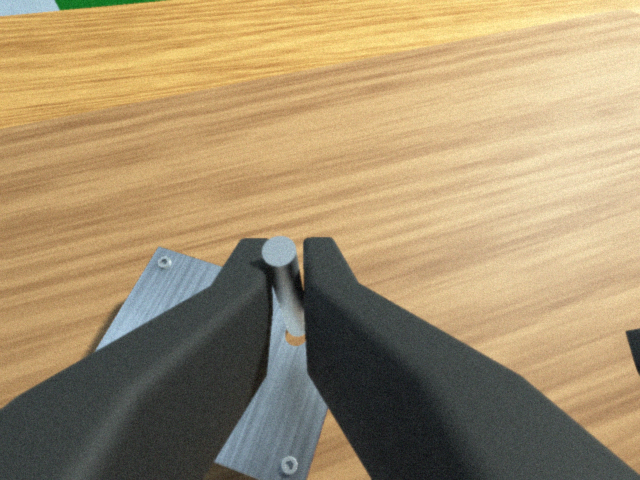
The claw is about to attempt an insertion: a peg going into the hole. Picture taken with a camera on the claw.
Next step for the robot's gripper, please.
Tilt the peg's rear end 3° right, pivoting on its tip. Shift the peg 1 mm left and 4 mm away from the camera. Then guide it straight in.
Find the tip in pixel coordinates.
[297, 325]
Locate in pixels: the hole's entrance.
[296, 334]
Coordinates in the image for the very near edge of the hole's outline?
[296, 346]
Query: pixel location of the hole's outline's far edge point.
[295, 323]
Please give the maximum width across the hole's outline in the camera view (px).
23
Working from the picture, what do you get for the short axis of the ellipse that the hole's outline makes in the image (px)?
22
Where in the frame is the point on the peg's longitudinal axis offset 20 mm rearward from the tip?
[290, 297]
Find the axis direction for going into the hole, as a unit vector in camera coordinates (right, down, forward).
[-0.04, 0.50, 0.86]
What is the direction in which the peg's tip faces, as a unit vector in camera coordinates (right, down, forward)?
[0.02, 0.49, 0.87]
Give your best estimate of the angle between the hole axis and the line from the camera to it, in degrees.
17
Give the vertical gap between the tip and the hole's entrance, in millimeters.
21
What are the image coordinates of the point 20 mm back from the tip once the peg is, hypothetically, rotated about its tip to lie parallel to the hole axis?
[296, 295]
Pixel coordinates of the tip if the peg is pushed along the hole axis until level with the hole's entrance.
[298, 348]
